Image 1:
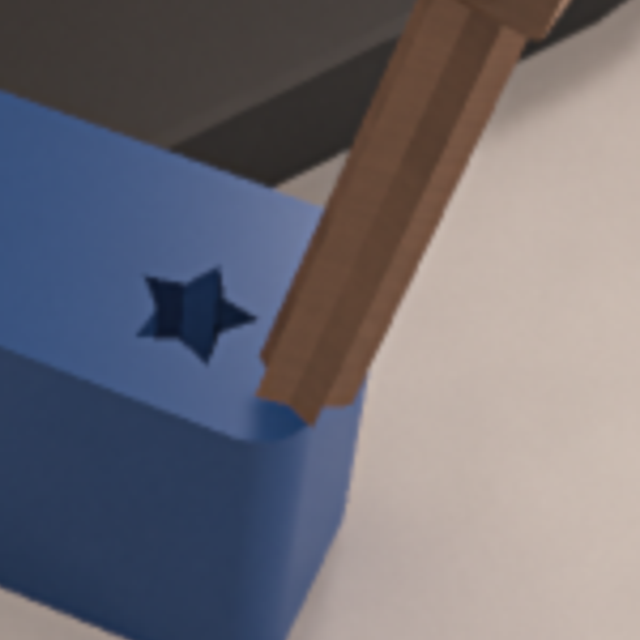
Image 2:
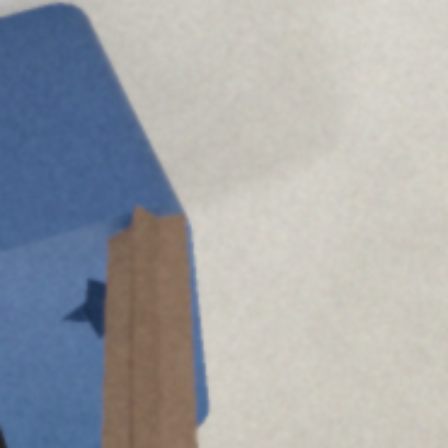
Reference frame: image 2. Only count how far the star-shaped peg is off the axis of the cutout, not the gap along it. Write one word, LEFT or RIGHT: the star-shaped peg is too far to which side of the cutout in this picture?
RIGHT

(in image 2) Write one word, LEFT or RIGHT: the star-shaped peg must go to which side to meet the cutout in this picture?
LEFT

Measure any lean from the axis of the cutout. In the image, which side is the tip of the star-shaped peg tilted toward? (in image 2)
Right

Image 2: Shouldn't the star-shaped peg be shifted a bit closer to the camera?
No

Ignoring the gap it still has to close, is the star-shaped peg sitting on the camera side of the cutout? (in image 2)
Yes

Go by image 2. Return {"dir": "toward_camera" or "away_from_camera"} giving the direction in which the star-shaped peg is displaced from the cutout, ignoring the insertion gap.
{"dir": "toward_camera"}

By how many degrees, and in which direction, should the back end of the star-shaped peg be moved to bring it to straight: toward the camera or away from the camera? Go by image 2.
12°, away from the camera

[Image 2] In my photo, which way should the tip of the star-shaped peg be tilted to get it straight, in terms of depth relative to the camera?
Toward the camera

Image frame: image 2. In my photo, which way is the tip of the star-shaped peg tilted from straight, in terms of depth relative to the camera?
Away from the camera
